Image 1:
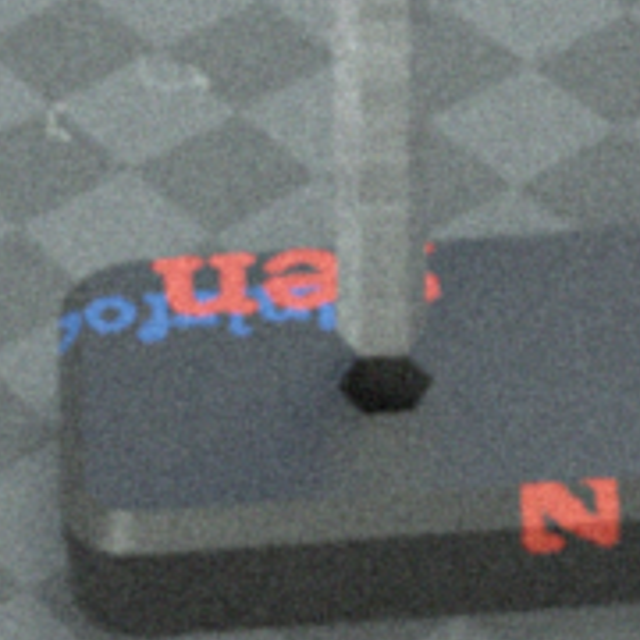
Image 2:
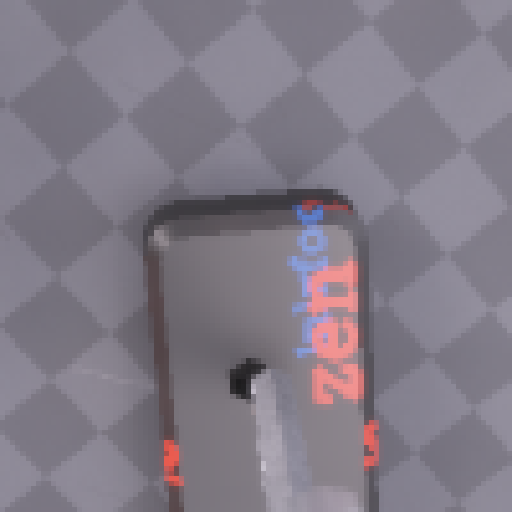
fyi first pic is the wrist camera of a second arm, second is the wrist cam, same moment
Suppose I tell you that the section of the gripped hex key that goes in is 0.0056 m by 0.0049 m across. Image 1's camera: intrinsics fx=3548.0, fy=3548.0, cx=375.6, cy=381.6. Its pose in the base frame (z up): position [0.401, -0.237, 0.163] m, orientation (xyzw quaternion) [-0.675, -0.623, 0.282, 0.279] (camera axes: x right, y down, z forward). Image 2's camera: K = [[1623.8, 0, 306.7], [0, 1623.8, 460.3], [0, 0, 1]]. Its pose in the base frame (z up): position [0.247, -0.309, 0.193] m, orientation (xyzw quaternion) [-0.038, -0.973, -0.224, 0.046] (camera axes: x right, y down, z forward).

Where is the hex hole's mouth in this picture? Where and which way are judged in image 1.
[385, 384]

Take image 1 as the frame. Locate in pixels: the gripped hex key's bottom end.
[381, 332]

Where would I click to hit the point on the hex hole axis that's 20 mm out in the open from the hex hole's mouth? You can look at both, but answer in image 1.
[374, 139]

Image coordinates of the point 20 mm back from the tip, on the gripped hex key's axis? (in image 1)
[381, 87]

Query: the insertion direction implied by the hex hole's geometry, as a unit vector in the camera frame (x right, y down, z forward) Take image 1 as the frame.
[0.03, 0.73, 0.69]

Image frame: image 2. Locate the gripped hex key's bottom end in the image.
[271, 386]

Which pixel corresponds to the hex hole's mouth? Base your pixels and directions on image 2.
[251, 381]

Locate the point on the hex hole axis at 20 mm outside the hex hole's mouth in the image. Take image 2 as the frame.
[265, 450]

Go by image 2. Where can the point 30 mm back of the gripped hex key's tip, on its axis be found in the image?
[291, 506]

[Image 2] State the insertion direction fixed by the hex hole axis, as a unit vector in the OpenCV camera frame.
[-0.11, -0.43, 0.90]

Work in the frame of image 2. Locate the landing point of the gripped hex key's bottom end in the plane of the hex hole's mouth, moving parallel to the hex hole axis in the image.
[269, 379]

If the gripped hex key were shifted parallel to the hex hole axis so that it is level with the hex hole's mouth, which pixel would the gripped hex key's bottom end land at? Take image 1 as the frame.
[382, 360]

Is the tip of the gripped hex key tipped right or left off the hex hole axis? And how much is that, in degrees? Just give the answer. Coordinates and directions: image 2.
Right, 1.3 degrees

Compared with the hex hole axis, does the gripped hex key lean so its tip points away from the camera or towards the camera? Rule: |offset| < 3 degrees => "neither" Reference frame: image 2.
neither

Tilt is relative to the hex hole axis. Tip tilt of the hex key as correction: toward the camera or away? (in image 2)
As correction, the tip should be tilted 1.6° away from the camera.

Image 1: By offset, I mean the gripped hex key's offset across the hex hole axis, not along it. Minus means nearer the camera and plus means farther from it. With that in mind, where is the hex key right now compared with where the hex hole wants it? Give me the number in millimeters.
+2.3 mm
